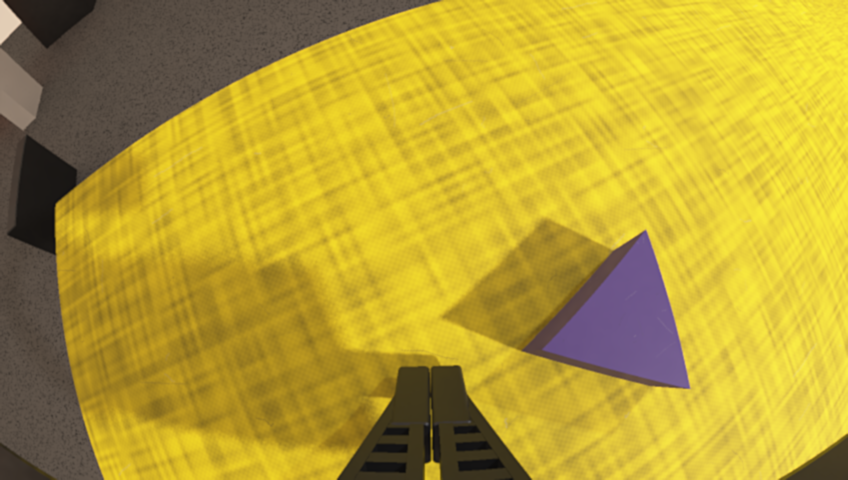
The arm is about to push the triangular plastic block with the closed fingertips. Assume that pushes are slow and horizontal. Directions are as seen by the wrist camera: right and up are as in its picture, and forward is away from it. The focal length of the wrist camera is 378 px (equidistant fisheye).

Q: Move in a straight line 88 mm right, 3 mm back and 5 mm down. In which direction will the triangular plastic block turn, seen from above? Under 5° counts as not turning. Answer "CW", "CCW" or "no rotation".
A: CCW
